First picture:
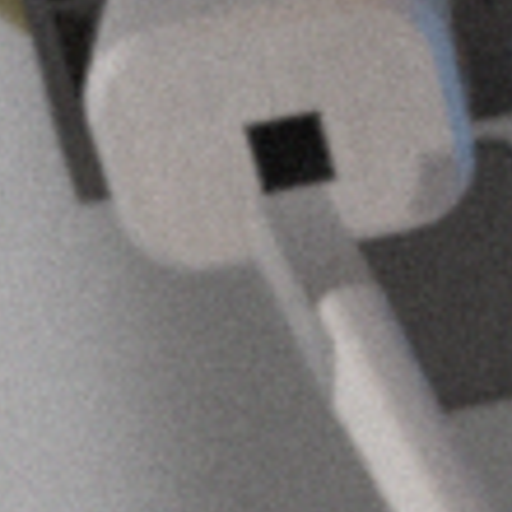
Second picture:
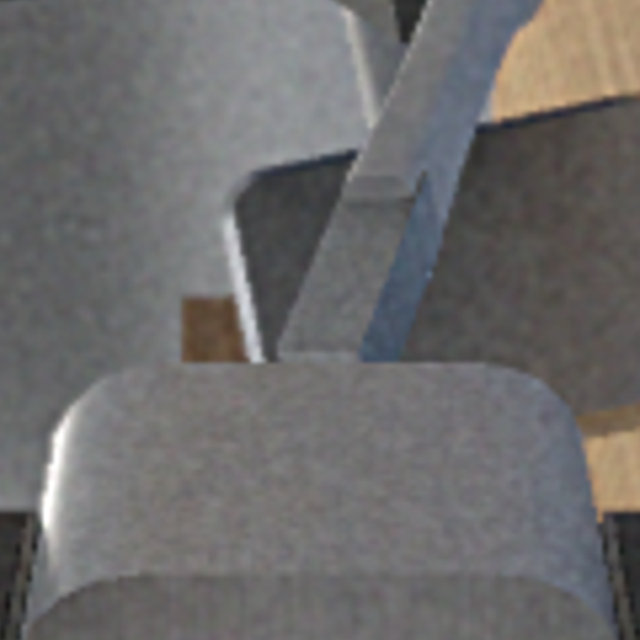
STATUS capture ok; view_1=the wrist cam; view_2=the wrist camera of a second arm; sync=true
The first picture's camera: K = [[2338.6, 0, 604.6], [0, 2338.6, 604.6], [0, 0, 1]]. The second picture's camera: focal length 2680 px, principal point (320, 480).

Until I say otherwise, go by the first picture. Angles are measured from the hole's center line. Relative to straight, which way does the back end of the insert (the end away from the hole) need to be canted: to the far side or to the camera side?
Camera side

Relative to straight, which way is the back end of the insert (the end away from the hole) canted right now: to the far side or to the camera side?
Far side

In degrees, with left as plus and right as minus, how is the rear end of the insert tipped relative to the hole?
-17°

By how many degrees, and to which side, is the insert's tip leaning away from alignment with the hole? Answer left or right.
17 degrees, left

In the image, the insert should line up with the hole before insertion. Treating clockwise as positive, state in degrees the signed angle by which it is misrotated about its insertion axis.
+11°

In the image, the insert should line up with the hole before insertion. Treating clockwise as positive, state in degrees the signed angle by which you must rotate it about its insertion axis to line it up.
-11°
